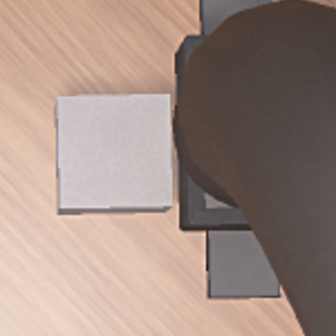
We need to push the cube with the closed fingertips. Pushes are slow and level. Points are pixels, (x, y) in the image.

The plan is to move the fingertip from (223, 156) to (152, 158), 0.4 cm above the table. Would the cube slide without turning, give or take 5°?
Yes
